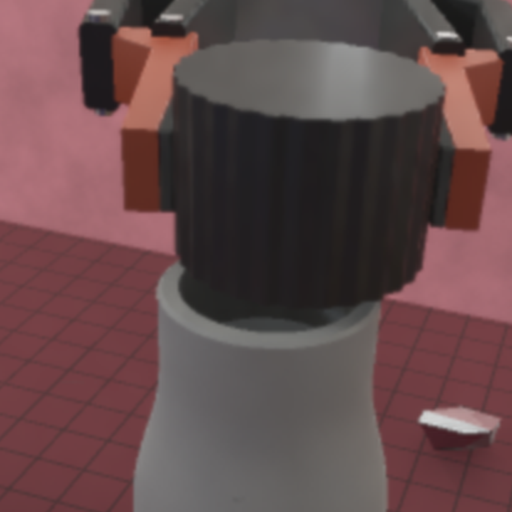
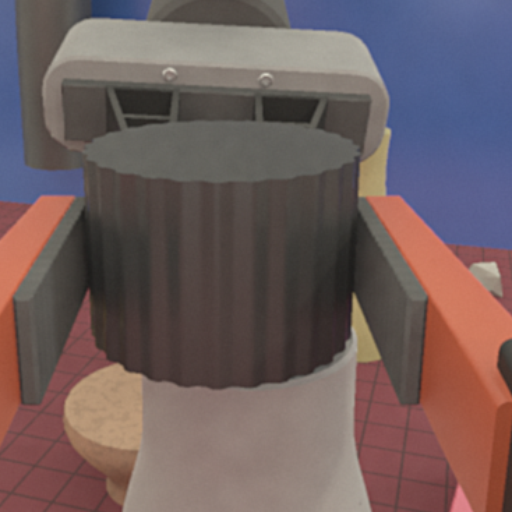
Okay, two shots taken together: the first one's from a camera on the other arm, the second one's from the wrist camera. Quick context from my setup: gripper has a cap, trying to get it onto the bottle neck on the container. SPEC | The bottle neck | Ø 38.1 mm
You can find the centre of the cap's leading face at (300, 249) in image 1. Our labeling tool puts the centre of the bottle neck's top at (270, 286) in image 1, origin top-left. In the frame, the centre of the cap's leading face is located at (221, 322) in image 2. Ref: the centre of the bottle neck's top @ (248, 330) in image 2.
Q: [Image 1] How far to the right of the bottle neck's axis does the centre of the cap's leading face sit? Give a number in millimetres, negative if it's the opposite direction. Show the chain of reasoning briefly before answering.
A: Leading end at (300, 249), bottle neck at (270, 286)
Gap along the axis ≈ 4.4 mm
Pushed straight on, it lands at (298, 271)
Its miss has a component of 27.5 px to the right
Scale that way ≈ 5.78 px/mm
Offset = 27.5 / 5.78 = 4.8 mm
Answer: 4.8
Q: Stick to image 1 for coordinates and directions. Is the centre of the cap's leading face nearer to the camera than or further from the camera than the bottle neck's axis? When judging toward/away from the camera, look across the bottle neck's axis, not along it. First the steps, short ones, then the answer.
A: Image 1: leading end at (300, 249), bottle neck at (270, 286)
Image 2: leading end at (221, 322), bottle neck at (248, 330)
Let g be the gap along the axis, d the offset away from image 1's camera, and s the offset to the right in image 1
s ≈ 4.8 mm
In image 1 it looks 6.7 mm out along the axis: 0.88 g + 0.47 d - 0.01 s = 6.7
In image 2 it looks 1.2 mm out along the axis: 0.9 g - 0.44 d - 0.02 s = 1.2
Solving: g = 4.4 mm, d = 6.1 mm
Answer: Further
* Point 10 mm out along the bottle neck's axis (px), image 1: (272, 232)
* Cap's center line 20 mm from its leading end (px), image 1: (306, 137)
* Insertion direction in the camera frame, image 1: [-0.07, 0.84, 0.53]
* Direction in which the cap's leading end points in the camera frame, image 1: [-0.06, 0.85, 0.53]
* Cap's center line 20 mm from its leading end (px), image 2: (221, 208)
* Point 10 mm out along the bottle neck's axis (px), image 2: (248, 277)
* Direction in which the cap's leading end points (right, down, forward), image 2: [0.00, 0.96, 0.27]
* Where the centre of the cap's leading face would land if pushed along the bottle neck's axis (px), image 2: (221, 346)
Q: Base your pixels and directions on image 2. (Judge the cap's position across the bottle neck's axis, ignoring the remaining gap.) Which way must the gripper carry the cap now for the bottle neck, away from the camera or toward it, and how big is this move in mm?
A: Away from the camera, 6.1 mm.
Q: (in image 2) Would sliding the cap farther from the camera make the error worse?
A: No
